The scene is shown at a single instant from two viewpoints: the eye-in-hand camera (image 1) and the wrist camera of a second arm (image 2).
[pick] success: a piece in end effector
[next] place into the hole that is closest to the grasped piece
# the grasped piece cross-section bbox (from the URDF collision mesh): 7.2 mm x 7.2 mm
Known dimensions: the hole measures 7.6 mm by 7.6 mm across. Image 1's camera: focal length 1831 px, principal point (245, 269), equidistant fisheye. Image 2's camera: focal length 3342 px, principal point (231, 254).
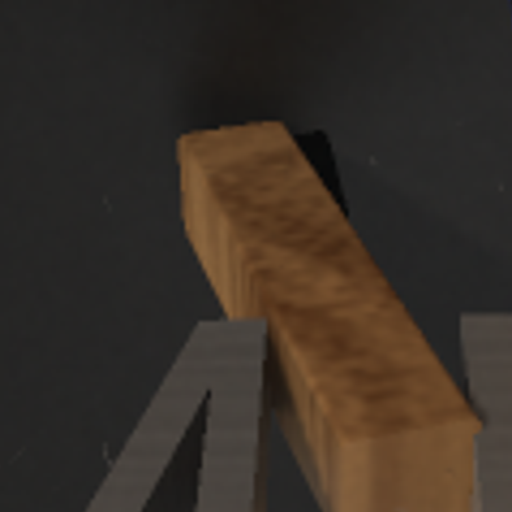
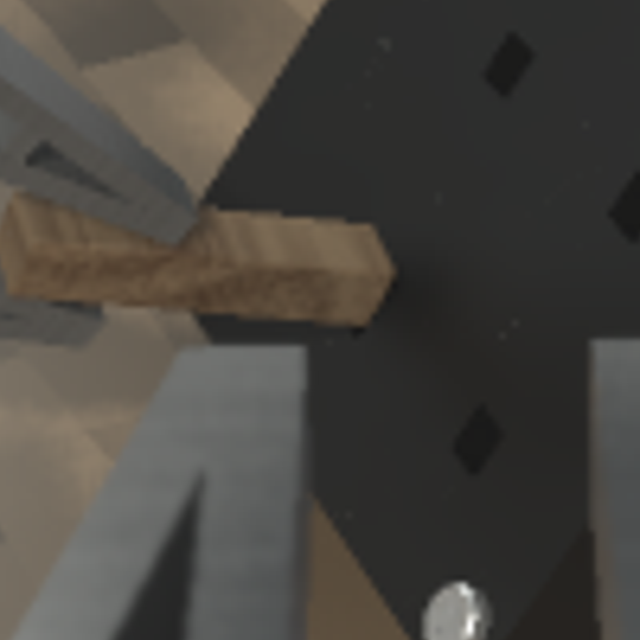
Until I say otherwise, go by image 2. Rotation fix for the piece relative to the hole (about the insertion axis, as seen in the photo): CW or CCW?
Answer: CCW
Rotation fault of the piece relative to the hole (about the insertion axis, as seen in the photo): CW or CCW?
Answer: CW
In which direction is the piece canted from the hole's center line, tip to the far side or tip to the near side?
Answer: Near side
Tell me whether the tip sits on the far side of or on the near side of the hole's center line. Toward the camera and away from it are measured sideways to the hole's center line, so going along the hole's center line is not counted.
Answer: Near side
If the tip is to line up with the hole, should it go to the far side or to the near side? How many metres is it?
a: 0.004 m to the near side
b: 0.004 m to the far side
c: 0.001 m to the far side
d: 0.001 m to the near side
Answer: b
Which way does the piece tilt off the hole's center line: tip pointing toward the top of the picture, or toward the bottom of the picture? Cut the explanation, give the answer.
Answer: Up
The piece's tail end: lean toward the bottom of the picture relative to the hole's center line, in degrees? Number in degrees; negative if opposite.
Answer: 14
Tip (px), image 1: (234, 176)
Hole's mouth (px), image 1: (285, 189)
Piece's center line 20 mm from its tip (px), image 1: (316, 322)
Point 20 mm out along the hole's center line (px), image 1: (287, 350)
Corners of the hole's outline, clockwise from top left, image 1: (217, 153), (326, 128), (351, 224), (245, 247)
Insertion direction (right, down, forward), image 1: [0.01, -0.51, 0.86]
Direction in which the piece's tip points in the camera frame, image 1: [-0.24, -0.46, 0.86]
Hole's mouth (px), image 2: (362, 289)
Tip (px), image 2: (368, 275)
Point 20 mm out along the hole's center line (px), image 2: (202, 229)
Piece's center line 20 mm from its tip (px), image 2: (182, 258)
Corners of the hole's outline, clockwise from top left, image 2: (367, 237), (398, 278), (357, 340), (327, 299)
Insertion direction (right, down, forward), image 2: [0.78, 0.29, 0.56]
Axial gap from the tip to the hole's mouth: 0.003 m
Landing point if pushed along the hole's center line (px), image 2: (390, 283)
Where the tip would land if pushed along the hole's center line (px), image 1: (234, 157)
